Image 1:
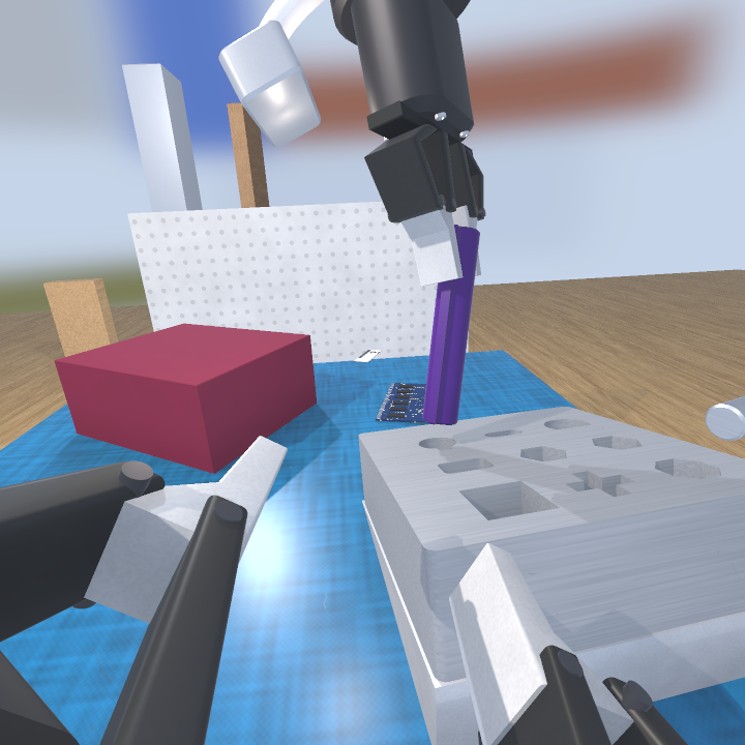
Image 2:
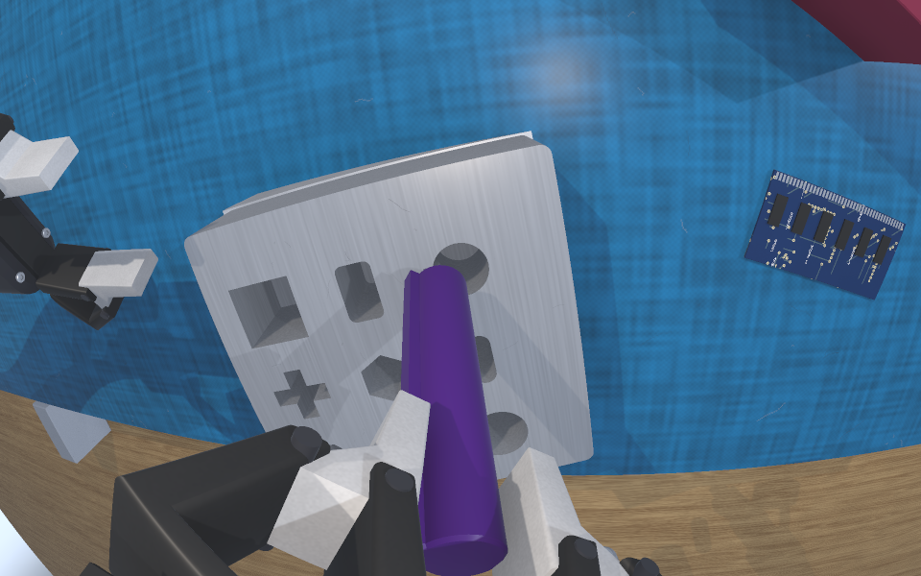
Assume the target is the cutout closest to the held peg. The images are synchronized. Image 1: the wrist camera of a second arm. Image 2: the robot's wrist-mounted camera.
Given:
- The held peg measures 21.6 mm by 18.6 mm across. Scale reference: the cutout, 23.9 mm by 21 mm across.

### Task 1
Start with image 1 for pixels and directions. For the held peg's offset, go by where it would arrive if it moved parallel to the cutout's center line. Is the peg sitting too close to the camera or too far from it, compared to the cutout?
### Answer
Too close

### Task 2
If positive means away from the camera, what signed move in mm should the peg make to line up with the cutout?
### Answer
+8 mm

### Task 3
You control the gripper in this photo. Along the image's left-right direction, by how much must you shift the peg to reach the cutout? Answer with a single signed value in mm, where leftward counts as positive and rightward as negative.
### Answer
+2 mm

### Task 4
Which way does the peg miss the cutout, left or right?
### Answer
right

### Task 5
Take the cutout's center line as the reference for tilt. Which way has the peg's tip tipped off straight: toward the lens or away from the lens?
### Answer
Toward the lens, by 4°.

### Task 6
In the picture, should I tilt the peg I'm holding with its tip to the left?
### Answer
No

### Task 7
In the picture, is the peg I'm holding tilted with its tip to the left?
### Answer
Yes

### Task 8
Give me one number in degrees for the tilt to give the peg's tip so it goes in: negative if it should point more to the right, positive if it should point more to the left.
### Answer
-10°
